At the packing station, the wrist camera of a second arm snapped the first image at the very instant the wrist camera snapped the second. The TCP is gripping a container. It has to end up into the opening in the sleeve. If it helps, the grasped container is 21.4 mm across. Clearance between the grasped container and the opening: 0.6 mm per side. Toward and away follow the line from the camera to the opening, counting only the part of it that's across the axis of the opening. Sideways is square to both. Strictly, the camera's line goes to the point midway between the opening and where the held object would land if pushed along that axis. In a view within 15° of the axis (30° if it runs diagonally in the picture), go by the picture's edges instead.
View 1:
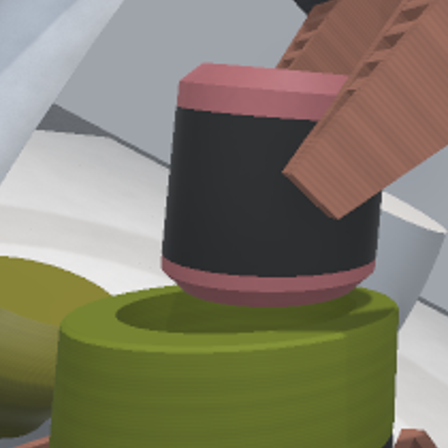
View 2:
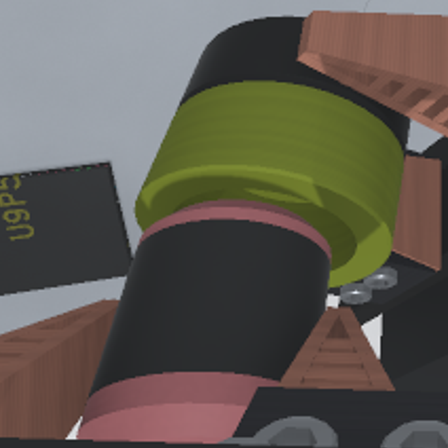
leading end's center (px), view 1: (270, 282)
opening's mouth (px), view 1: (242, 306)
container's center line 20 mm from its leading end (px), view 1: (288, 94)
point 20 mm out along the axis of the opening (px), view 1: (255, 108)
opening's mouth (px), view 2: (265, 237)
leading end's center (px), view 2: (241, 237)
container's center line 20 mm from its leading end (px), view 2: (199, 434)
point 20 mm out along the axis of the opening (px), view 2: (211, 424)
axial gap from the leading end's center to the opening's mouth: 1.8 mm
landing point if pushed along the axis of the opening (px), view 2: (245, 223)
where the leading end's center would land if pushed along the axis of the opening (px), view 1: (269, 299)

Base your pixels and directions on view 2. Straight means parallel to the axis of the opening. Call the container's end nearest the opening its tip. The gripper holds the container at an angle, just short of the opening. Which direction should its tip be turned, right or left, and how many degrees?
Right, 5 degrees

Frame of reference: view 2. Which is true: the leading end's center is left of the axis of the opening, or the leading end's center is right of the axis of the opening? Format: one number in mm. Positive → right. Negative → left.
-2.7

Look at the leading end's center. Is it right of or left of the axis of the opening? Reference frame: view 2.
left

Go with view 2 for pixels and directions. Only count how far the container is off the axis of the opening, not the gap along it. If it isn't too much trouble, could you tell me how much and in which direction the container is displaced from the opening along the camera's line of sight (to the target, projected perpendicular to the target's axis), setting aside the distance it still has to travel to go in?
2.5 mm toward the camera

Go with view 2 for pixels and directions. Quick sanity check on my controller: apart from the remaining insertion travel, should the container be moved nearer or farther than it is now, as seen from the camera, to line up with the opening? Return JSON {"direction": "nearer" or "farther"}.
{"direction": "farther"}
